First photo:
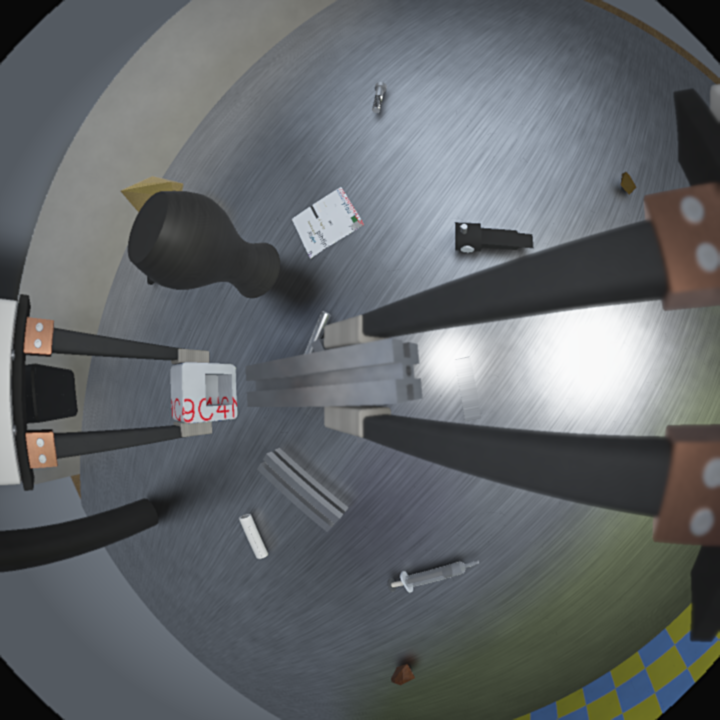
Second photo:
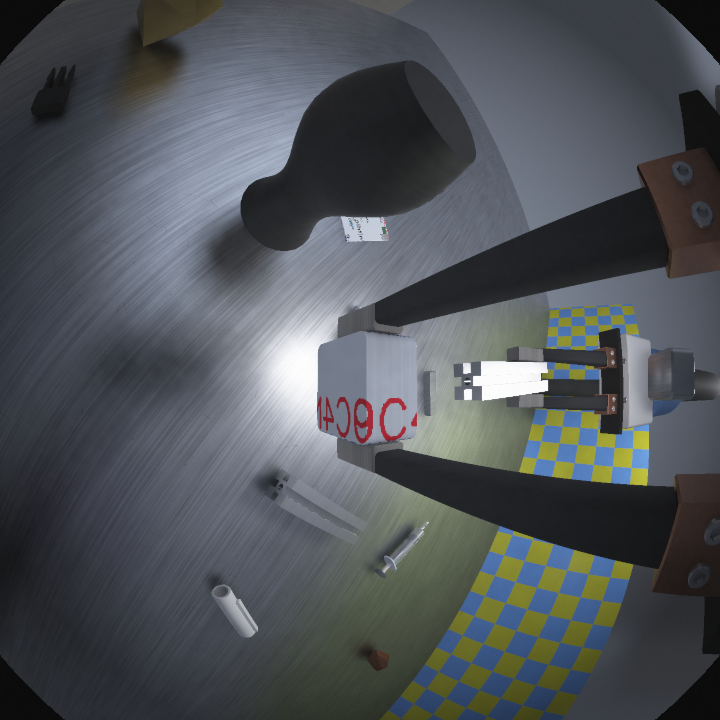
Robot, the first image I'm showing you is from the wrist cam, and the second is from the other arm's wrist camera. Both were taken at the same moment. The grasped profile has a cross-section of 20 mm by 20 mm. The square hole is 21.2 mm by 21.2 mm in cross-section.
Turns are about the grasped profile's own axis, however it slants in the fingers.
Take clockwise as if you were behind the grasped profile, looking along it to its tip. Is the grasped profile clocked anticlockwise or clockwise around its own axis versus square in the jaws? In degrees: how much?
0°
